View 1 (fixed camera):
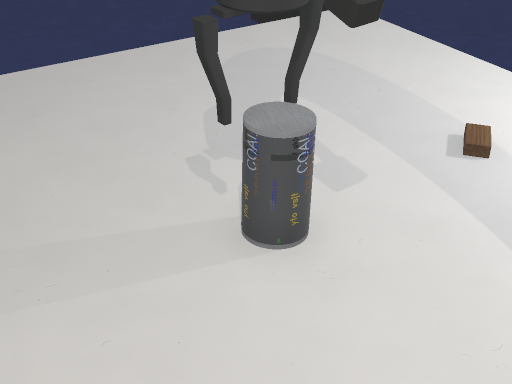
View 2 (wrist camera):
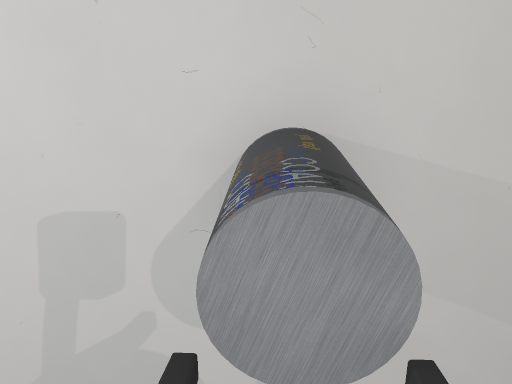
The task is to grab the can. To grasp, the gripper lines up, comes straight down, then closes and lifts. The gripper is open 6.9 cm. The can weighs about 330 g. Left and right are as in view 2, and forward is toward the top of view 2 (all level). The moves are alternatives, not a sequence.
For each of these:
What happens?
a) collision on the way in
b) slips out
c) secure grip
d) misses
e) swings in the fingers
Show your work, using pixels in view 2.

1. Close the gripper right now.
Open fingertips: [198, 367] and [406, 373]
Their height above the table: 11.5 cm
Way in: clear.
The fingers overlap it by 0.7 cm from their tips.
They meet a corner or a slope.
That's too steep for friction to hold.
Answer: b

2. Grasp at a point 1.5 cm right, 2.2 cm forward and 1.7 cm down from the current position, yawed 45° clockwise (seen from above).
Open fingertips: [276, 221] and [406, 347]
Their height above the table: 9.8 cm
Way in: a finger hits the can at [288, 238].
Answer: a
